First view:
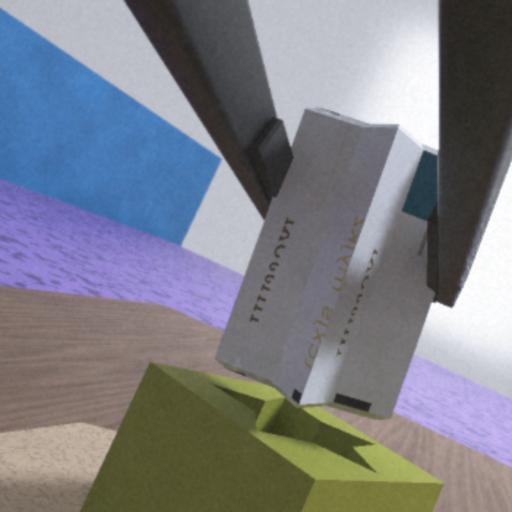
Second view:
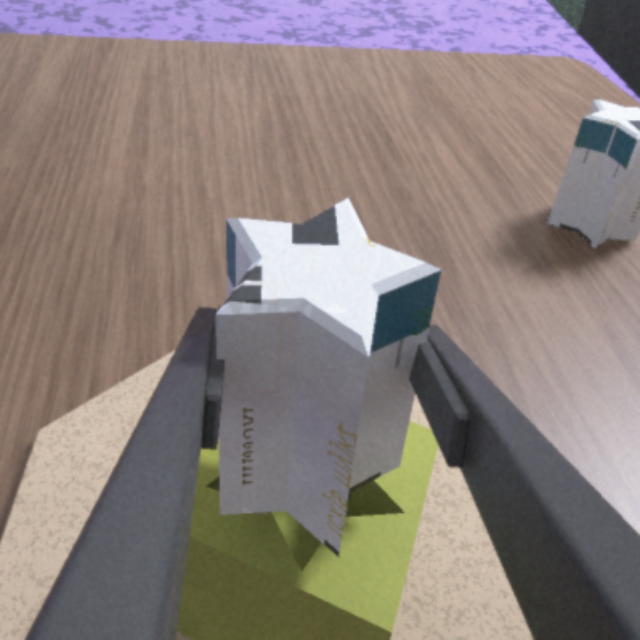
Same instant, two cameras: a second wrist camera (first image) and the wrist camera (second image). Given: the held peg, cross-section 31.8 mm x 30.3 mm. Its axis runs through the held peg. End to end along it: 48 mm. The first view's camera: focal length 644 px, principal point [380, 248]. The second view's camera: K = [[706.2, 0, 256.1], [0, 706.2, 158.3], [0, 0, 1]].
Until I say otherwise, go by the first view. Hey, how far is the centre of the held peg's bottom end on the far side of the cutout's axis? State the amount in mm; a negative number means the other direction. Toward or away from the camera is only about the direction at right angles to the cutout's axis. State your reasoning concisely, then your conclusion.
The first view: lower end at [302, 389], cutout at [301, 424]
The second view: lower end at [302, 466], cutout at [305, 471]
Let g be the gap along the axis, d the offset away from the first view's camera, and s the offset to the right in the first view
s ≈ -2.5 mm
In the first view it looks 5.6 mm out along the axis: 0.98 g + 0.21 d = 5.6
In the second view it looks 0.6 mm out along the axis: 0.61 g + 0.71 d + 0.34 s = 0.6
Solving: g = 6.5 mm, d = -3.5 mm
Answer: -3.5
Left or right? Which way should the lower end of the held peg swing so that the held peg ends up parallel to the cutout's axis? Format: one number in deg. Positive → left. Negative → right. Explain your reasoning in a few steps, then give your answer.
Lower end at [302, 389]
30 mm back along its center line: [359, 230]
If it were straight, that would be at [370, 236]
The difference has a component of 12.5 px left
At about 5.53 px/mm, that's 12.5 / 5.53 = 2.3 mm
Its upper end leans asin(2.3 / 30) = 4° that way, so its lower end points right
Answer: 4
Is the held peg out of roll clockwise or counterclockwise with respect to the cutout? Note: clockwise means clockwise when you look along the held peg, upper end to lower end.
Counterclockwise
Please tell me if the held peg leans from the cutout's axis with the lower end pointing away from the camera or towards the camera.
Away
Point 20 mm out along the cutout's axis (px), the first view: [346, 323]
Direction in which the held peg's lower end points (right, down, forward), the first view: [-0.34, 0.94, -0.03]
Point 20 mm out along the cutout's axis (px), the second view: [318, 393]
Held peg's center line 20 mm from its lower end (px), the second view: [308, 391]
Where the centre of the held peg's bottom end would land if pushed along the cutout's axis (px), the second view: [298, 490]
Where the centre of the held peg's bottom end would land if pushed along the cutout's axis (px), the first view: [287, 422]
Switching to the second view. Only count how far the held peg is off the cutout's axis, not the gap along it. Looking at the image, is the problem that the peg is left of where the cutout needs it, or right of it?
It's left of it.
